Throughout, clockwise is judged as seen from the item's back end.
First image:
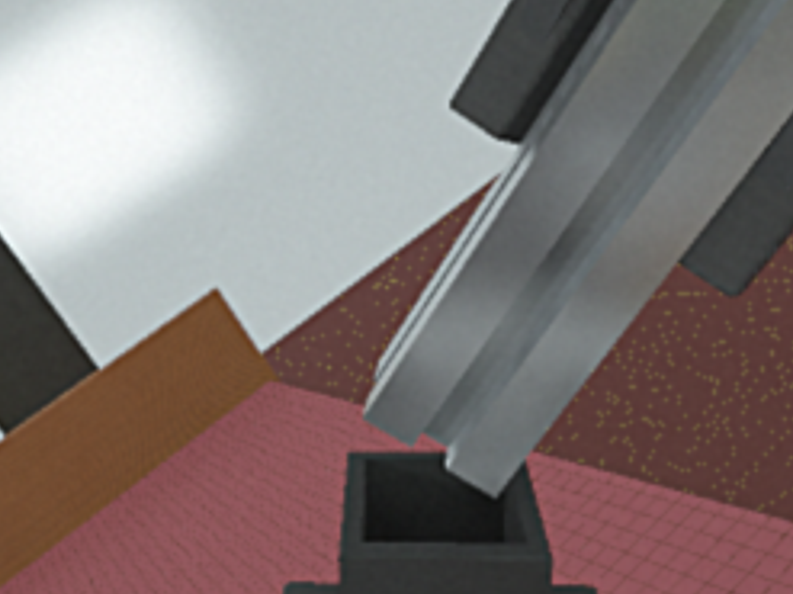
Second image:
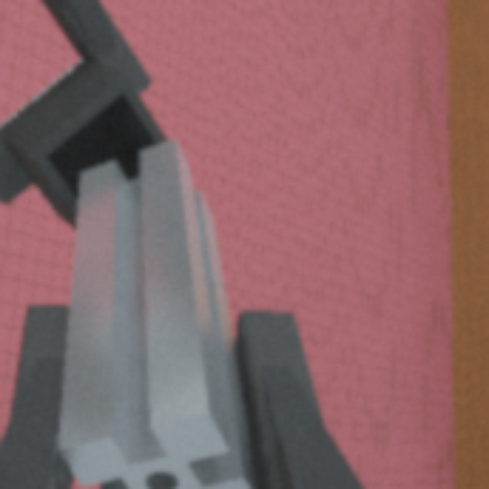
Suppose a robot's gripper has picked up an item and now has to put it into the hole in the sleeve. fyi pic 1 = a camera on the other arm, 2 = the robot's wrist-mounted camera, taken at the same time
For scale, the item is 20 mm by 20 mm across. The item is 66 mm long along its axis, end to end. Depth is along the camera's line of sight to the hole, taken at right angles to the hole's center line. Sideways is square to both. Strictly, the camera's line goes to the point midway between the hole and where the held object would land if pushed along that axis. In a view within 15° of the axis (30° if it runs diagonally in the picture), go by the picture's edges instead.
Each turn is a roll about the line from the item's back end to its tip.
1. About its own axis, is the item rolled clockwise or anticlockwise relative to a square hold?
Anticlockwise
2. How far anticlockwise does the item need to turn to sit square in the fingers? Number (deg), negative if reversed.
-24
